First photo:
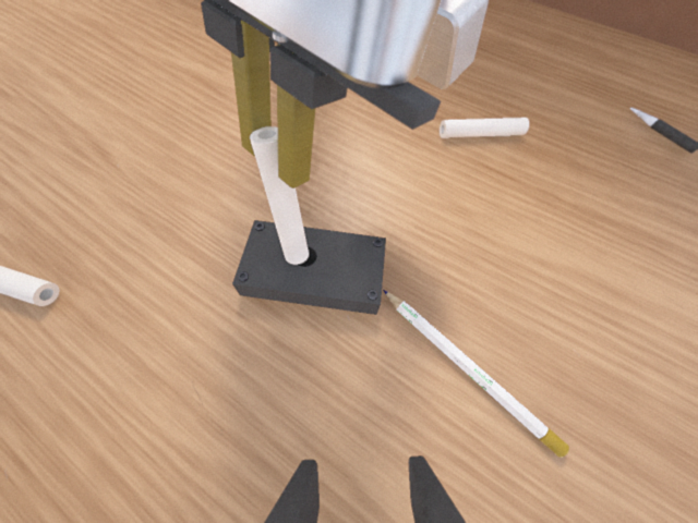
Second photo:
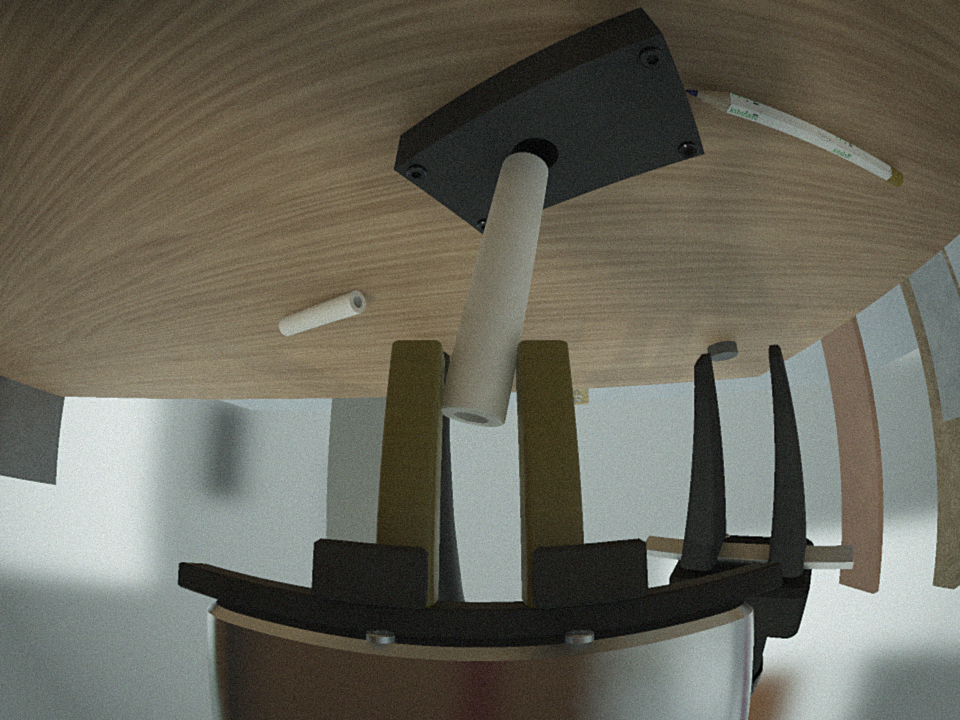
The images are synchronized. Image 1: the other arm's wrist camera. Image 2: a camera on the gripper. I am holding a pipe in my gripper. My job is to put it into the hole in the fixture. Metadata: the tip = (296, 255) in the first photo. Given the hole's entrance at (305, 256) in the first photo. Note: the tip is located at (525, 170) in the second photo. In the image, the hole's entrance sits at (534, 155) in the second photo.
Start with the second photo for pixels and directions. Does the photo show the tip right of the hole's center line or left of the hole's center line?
left
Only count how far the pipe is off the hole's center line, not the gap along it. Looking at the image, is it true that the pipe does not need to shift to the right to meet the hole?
No
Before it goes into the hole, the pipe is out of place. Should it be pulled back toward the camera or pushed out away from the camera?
Pulled back
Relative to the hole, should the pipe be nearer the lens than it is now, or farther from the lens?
Nearer
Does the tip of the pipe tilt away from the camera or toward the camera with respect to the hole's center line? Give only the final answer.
away
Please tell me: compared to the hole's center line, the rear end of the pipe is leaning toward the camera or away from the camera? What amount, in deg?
6.7 degrees toward
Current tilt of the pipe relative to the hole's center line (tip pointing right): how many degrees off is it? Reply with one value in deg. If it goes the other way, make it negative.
10.6
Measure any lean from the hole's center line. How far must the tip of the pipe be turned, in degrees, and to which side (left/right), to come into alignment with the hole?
10.6 degrees, left
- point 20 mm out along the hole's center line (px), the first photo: (302, 239)
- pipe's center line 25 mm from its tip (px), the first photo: (289, 226)
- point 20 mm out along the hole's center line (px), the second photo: (540, 201)
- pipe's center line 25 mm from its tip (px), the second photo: (513, 225)
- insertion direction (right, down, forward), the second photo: [0.00, -0.96, 0.30]
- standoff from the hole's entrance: 3.0 mm
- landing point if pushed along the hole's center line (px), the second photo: (524, 164)
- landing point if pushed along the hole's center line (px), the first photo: (297, 257)
